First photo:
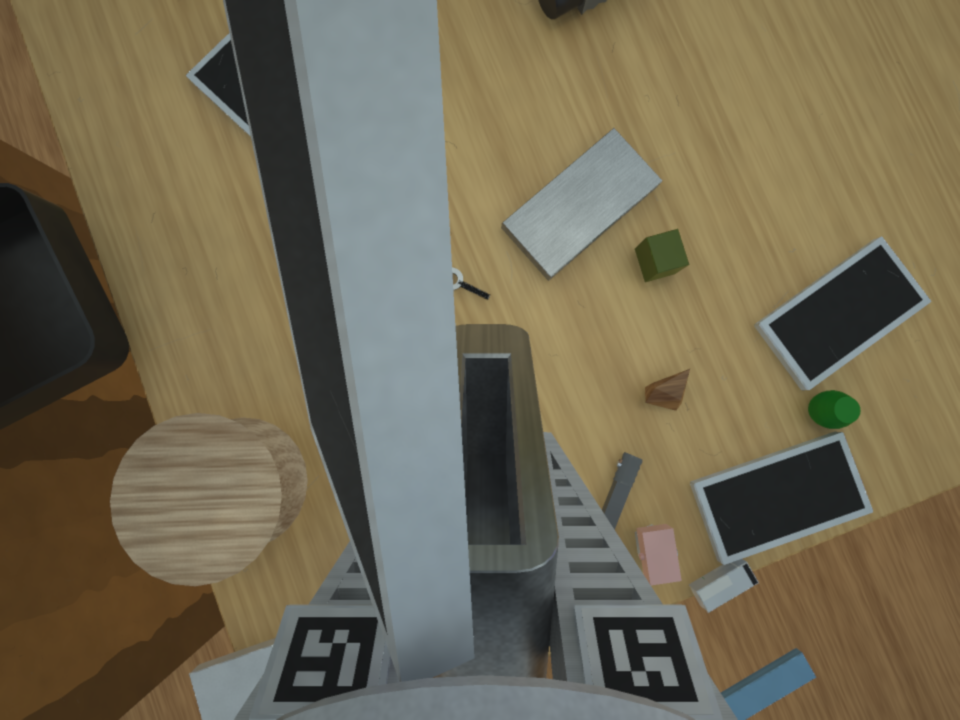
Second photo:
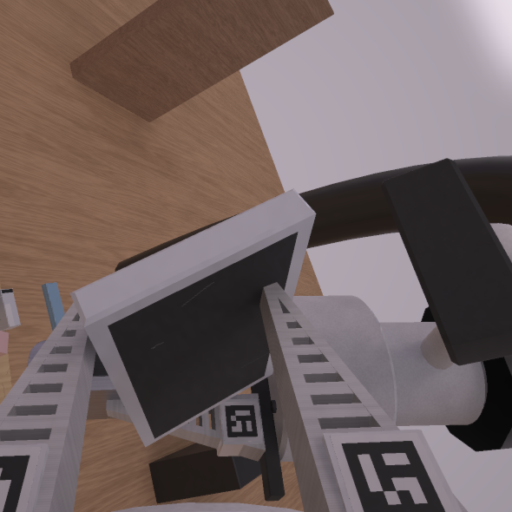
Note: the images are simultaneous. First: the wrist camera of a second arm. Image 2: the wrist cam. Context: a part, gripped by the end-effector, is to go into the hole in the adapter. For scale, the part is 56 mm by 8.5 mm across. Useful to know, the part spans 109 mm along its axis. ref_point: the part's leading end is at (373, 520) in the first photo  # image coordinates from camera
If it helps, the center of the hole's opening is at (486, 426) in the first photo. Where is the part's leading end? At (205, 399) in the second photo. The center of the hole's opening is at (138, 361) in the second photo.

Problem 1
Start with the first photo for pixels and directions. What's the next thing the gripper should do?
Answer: Tilt the part's back end 2 deg toward the camera, pivoting on its tip. Roll it 26 deg clockwise, as seen from its back end. Shift the part 20.3 mm right and 24.9 mm away from the camera. Then slide it straight in.

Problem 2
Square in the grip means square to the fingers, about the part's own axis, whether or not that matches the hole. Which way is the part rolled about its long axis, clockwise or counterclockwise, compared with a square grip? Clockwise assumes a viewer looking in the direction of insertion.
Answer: Counterclockwise

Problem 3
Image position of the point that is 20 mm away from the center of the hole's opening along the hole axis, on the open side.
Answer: (487, 336)

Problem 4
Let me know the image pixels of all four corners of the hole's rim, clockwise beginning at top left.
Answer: (465, 355), (508, 355), (521, 541), (453, 541)

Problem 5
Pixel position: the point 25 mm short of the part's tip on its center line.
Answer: (350, 377)

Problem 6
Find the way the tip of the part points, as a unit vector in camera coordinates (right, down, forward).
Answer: [0.03, 0.89, 0.45]

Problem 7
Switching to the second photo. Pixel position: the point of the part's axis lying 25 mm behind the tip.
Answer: (204, 378)

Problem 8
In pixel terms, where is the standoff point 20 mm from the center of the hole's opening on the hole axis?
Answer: (134, 340)

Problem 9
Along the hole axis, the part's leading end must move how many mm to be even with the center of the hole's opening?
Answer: 2.3 mm

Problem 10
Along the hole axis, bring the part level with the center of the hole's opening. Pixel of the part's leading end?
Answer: (205, 401)

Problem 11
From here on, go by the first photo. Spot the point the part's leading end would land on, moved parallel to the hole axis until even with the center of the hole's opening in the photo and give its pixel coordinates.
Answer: (374, 531)

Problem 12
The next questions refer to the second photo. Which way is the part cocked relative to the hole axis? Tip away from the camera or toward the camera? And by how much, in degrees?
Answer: 1 deg away

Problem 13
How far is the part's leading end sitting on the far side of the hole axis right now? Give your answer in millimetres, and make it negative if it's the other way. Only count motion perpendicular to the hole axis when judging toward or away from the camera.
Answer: -19.3
